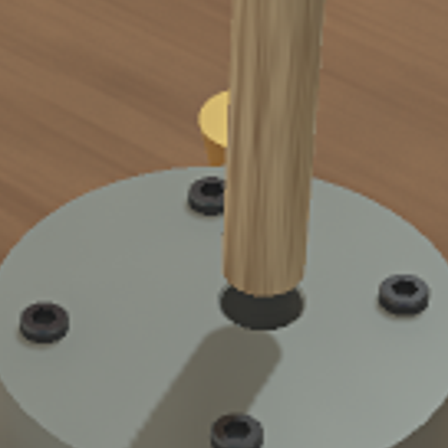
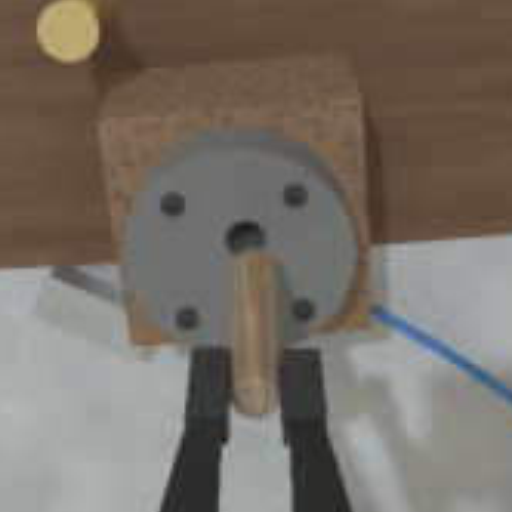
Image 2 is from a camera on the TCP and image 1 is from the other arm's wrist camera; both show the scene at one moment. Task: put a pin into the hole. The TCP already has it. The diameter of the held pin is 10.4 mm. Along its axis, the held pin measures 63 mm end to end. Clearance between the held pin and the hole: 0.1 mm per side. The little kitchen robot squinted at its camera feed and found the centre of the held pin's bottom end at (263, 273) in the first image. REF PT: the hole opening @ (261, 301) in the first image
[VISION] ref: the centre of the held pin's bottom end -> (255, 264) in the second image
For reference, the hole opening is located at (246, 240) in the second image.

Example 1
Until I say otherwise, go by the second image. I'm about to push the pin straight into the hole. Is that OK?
Not yet. Shift the pin 2.5 mm left and 2.9 mm towards the camera. Then push it straight in.
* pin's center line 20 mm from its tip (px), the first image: (270, 150)
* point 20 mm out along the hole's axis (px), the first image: (268, 182)
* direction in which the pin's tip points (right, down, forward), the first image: [0.09, 0.71, 0.69]
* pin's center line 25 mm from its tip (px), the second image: (255, 311)
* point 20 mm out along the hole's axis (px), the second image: (245, 274)
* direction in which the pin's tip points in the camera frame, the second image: [0.00, -0.31, 0.95]
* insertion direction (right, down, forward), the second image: [0.00, -0.31, 0.95]
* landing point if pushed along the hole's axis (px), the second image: (255, 250)
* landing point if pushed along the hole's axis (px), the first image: (260, 320)
